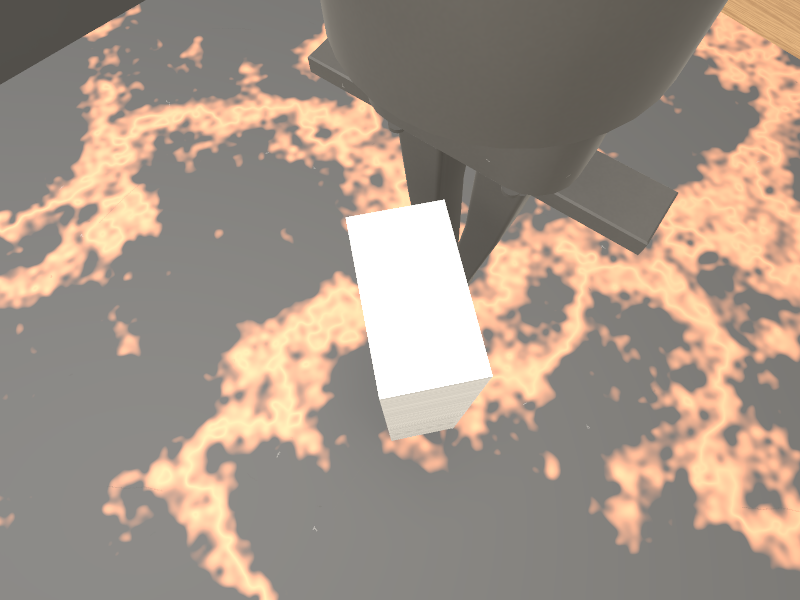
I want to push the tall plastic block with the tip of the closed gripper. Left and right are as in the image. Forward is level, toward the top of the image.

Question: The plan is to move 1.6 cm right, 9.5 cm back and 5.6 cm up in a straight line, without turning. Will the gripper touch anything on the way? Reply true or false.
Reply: true
